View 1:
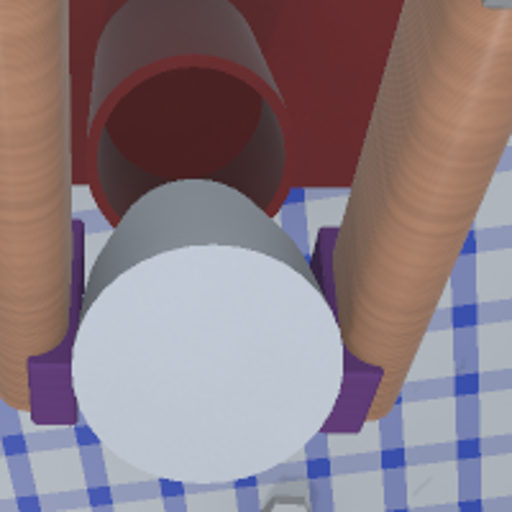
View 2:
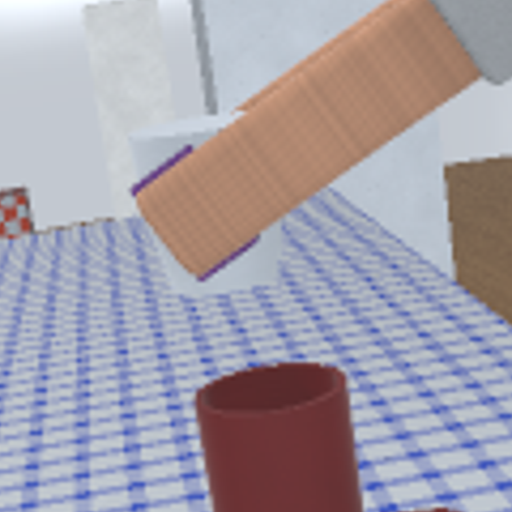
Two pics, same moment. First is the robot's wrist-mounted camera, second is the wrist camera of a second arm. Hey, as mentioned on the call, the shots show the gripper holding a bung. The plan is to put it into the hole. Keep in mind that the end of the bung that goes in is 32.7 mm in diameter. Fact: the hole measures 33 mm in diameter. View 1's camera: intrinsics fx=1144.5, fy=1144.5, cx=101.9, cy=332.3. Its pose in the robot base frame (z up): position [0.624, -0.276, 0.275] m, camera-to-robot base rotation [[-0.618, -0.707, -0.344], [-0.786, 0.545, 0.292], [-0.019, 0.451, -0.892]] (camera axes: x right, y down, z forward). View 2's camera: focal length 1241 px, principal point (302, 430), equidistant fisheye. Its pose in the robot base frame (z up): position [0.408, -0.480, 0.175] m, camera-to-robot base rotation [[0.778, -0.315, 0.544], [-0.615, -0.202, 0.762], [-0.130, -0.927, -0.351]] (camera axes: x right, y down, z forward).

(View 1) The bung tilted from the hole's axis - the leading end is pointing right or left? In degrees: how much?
0 degrees

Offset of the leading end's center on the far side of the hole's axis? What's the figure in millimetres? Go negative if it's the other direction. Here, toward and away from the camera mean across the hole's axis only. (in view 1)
+6

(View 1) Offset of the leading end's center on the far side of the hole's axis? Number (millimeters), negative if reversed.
+6

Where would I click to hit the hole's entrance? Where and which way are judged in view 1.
(190, 160)

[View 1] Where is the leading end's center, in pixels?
(192, 255)

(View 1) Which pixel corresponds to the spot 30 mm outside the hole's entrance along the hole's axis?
(200, 222)

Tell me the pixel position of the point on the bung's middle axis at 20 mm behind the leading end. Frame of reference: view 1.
(199, 311)

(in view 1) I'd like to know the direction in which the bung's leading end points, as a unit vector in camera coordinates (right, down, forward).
[0.02, -0.45, 0.89]

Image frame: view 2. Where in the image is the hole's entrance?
(270, 387)

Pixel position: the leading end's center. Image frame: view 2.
(226, 280)

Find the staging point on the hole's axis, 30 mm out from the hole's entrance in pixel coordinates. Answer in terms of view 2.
(252, 266)

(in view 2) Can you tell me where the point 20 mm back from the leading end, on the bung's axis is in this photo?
(213, 197)

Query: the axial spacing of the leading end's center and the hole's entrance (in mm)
27

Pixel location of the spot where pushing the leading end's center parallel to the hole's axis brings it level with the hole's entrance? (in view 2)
(242, 390)

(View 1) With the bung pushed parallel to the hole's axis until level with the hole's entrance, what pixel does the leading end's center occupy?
(184, 196)
